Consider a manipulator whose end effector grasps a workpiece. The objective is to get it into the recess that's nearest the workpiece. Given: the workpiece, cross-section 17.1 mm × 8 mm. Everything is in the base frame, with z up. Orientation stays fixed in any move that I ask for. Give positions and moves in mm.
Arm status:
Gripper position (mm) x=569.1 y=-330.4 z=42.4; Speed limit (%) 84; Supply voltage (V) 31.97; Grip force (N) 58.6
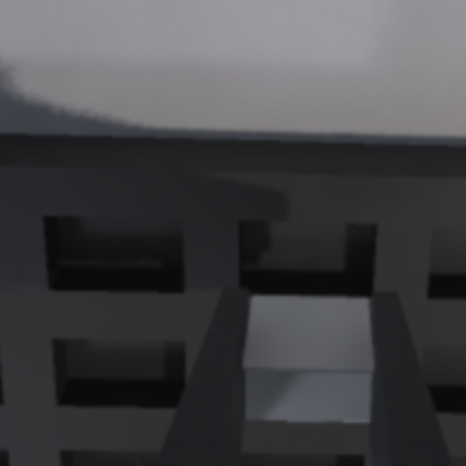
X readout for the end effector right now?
569.1 mm
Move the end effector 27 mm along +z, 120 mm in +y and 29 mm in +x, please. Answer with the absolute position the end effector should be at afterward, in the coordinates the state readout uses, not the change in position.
x=598.1 y=-210.4 z=69.4
